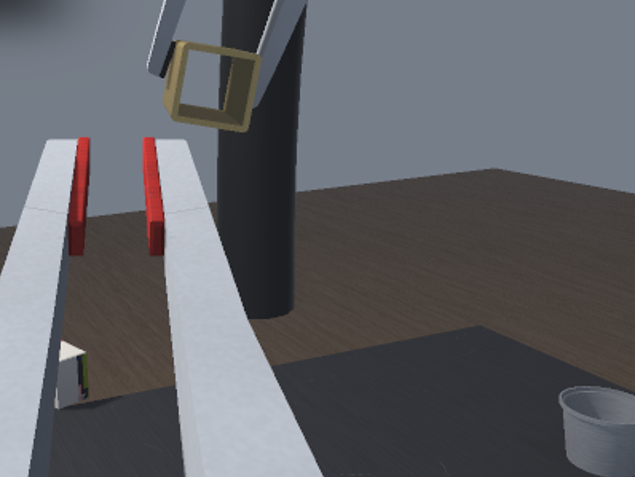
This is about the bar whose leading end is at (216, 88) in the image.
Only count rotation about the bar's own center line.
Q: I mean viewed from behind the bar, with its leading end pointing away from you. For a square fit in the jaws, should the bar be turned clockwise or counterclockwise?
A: Counterclockwise
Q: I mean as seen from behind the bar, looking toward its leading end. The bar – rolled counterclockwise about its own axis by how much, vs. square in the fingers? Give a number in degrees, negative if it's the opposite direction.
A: -9.5
